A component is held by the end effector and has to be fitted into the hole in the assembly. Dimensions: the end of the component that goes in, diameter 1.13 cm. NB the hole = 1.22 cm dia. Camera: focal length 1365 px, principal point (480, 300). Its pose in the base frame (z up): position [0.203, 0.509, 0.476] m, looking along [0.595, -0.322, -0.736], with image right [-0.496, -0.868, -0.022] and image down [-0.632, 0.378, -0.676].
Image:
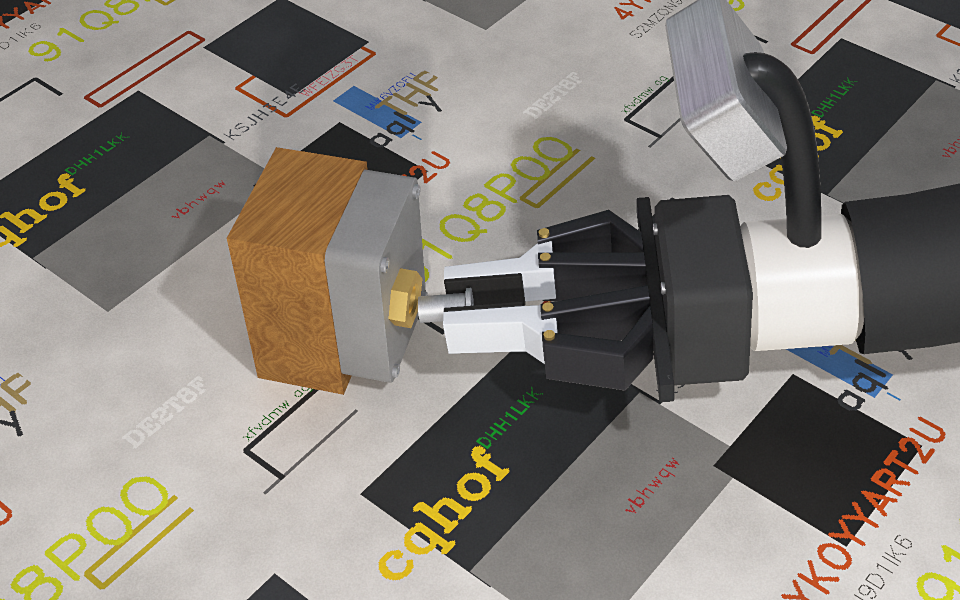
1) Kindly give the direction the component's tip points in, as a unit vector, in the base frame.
[0.49, 0.87, -0.09]
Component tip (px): (419, 309)
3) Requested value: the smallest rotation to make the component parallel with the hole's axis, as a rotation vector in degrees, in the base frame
[4, -4, -15]
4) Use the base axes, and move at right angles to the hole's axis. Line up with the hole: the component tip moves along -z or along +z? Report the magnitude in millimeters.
+z, 3.5 mm
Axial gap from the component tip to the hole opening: 2.9 mm
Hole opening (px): (413, 300)
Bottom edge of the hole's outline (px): (411, 314)
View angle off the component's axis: 83.1°
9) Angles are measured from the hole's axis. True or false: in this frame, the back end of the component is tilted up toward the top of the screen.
True
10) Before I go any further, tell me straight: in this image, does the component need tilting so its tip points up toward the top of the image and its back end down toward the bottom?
Yes
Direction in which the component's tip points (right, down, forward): [-0.99, 0.08, 0.08]
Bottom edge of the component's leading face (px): (420, 322)
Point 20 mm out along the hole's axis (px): (459, 308)
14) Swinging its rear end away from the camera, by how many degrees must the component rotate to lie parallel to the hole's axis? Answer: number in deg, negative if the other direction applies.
-6.1
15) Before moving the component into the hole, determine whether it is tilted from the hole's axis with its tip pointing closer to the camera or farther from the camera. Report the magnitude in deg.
Closer, 6.1°
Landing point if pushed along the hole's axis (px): (413, 308)
